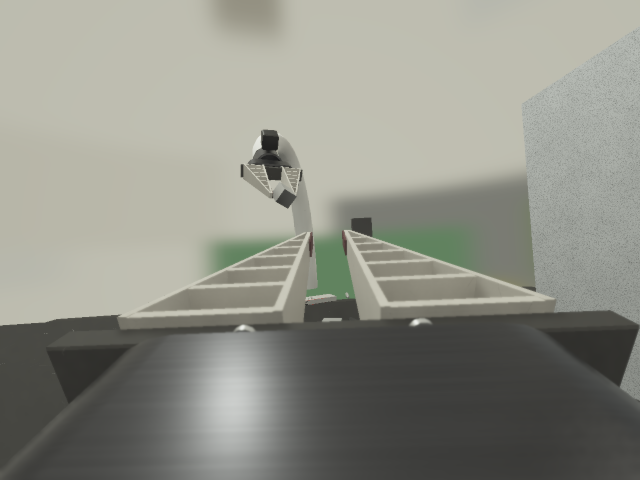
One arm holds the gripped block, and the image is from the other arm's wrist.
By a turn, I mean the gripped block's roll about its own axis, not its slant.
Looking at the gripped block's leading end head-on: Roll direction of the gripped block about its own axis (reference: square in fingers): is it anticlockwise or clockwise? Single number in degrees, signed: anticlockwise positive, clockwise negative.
-30
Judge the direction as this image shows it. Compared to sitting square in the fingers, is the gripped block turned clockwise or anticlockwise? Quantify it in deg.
30° clockwise
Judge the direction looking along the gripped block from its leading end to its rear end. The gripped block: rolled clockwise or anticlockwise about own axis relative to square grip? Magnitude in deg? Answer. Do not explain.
30° clockwise
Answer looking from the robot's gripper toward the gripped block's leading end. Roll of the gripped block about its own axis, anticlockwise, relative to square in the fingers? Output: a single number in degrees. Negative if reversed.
30
